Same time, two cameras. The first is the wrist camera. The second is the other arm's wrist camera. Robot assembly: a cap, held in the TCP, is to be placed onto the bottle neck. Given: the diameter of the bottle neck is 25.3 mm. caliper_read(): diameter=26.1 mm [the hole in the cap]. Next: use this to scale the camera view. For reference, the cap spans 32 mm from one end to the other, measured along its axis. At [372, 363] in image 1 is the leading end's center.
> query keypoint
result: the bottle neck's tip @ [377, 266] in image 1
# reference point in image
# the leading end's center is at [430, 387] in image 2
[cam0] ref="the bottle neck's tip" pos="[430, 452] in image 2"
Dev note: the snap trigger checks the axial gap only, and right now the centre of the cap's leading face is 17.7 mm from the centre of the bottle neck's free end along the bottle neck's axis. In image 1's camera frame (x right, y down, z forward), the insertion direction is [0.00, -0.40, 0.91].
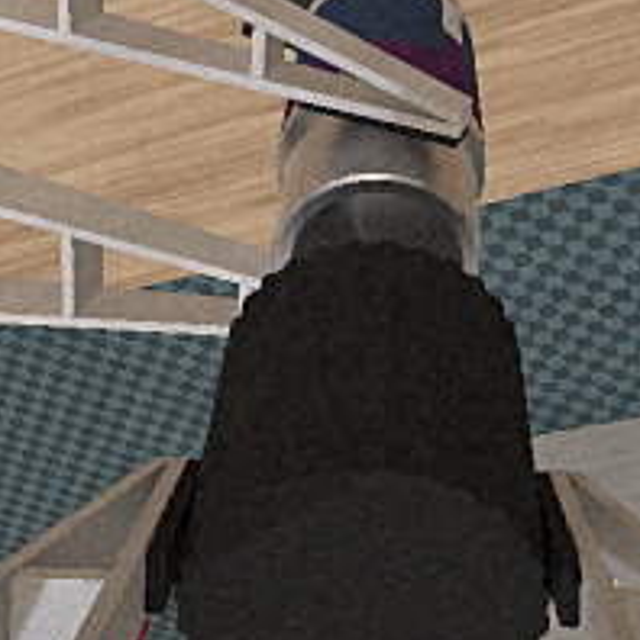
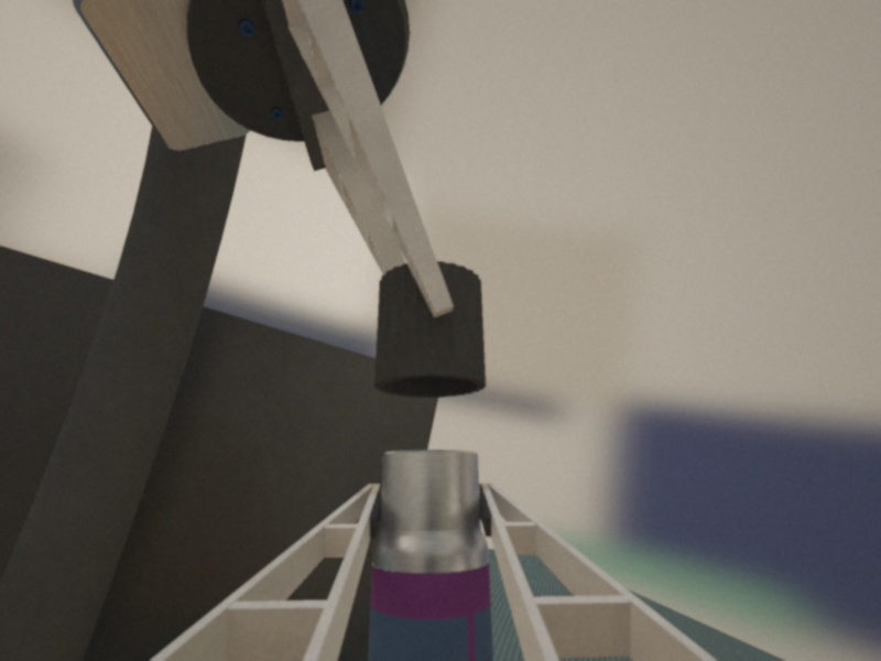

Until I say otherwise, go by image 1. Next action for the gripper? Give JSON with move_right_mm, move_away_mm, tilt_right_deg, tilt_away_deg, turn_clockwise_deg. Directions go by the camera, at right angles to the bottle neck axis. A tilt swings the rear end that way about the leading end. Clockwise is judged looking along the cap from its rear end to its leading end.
{"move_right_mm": 0.0, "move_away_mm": 0.0, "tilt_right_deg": 0, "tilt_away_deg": 0, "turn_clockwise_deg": 0}
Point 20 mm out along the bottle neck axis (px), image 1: [372, 377]
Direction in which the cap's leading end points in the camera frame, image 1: [0.00, -0.40, 0.91]
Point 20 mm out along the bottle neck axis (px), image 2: [430, 379]
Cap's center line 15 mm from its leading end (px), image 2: [430, 337]
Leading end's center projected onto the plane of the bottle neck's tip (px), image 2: [430, 452]
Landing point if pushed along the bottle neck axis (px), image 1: [377, 266]
